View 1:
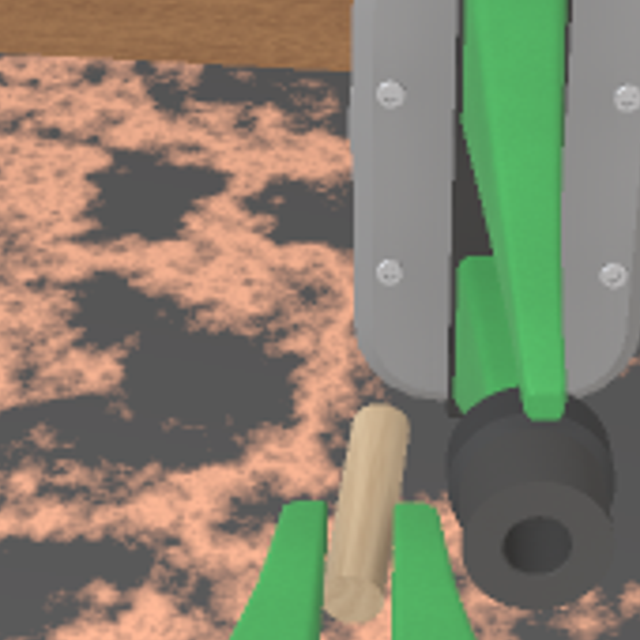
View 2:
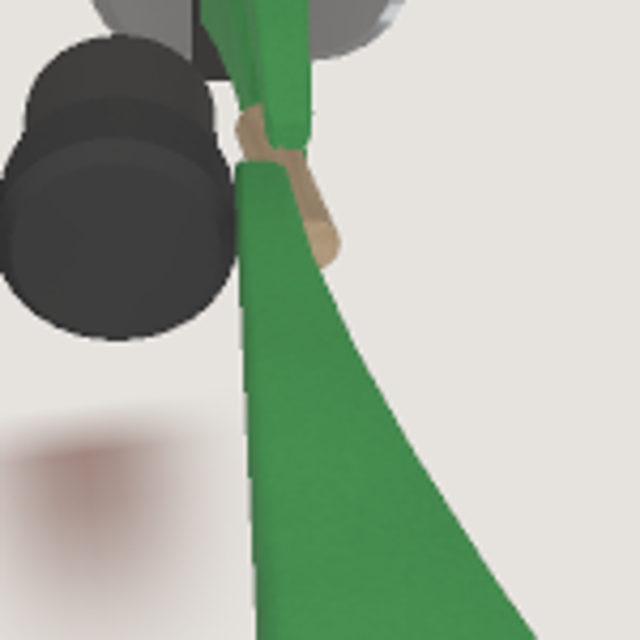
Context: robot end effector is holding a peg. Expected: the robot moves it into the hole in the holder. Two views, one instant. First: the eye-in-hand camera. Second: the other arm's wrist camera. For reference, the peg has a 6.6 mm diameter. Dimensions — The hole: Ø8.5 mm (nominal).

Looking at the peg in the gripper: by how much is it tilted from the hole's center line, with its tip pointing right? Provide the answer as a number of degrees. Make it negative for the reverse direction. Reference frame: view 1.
5

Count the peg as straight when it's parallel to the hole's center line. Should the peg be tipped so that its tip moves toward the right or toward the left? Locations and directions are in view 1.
Its tip should move toward the left.

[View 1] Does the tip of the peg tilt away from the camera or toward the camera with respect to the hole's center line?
Toward

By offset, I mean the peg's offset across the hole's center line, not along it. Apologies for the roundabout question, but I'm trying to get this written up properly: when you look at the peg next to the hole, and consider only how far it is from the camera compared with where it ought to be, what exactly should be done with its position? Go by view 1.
Move it farther from the camera

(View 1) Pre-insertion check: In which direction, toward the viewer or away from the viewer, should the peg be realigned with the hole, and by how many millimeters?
Away from the viewer, 22 mm

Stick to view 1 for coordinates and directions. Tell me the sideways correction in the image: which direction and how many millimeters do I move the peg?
Right, 18 mm

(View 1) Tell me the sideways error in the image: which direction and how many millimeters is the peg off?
Left, 18 mm
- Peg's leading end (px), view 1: (381, 427)
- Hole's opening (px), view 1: (537, 547)
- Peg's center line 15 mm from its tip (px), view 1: (367, 509)
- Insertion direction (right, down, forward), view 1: [-0.01, -0.55, 0.84]
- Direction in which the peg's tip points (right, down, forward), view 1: [0.08, -0.65, 0.75]
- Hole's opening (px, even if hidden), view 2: (120, 119)
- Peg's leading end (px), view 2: (310, 246)
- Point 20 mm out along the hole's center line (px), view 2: (123, 27)
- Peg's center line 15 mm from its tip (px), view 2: (284, 183)
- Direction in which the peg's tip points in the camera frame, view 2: [0.15, 0.47, -0.87]
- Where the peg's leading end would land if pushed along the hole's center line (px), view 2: (314, 280)
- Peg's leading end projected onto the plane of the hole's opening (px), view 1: (381, 400)
